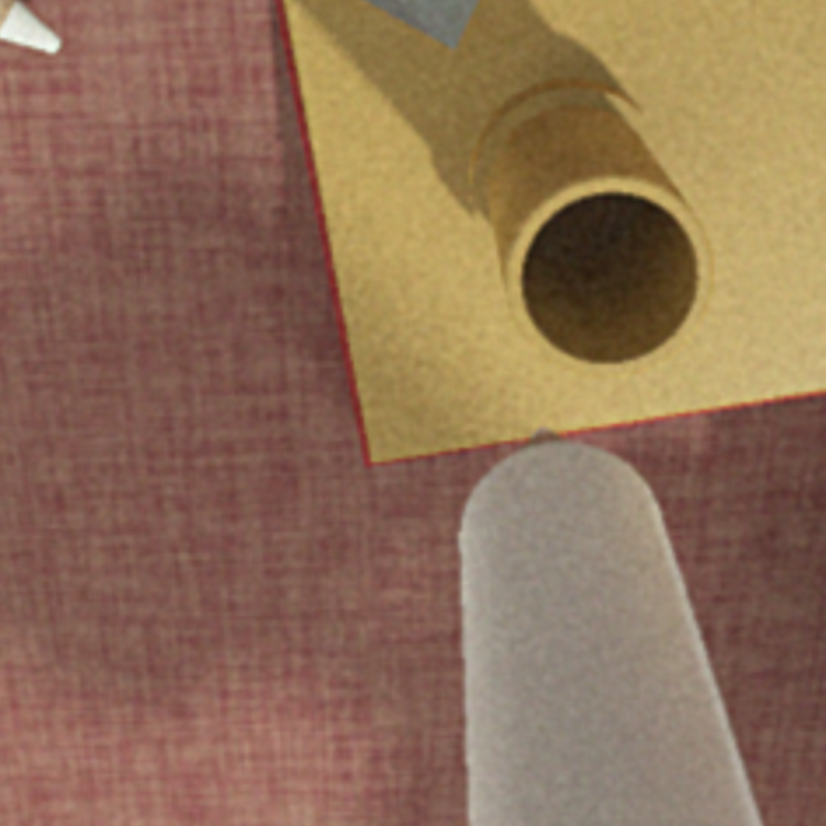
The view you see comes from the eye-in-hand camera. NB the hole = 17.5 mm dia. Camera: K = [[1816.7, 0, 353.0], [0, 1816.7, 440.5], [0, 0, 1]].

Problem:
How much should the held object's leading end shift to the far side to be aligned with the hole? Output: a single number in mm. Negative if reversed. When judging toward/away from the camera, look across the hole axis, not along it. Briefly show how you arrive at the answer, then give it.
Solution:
Leading end at [543, 434], hole at [609, 279]
Gap along the axis ≈ 2.5 mm
Pushed straight in, it lands at [541, 426]
Its miss has a component of 122.3 px to the far side
Scale that way ≈ 9.6 px/mm
Offset = 122.3 / 9.6 = 12.7 mm
Answer: -12.7
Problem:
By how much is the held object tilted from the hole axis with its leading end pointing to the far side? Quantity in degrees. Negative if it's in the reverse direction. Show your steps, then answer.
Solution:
Leading end at [543, 434]
50 mm back along its center line: [580, 648]
If it were straight, that would be at [586, 650]
The difference has a component of 3.7 px to the near side
At about 12.34 px/mm, that's 3.7 / 12.34 = 0.3 mm
Its tail end leans asin(0.3 / 50) = 0° that way
Answer: 0
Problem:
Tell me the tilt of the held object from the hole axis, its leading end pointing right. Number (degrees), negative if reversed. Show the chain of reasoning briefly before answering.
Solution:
Leading end at [543, 434]
50 mm back along its center line: [580, 648]
If it were straight, that would be at [586, 650]
The difference has a component of 5.4 px left
At about 13.59 px/mm, that's 5.4 / 13.59 = 0.4 mm
Its tail end leans asin(0.4 / 50) = 0° that way
Answer: 0
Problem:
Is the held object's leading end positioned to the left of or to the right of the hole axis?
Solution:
Left
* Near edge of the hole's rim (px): [585, 195]
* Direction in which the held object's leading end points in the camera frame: [0.04, -0.32, 0.95]
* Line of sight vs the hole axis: 15°
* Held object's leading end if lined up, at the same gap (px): [612, 285]
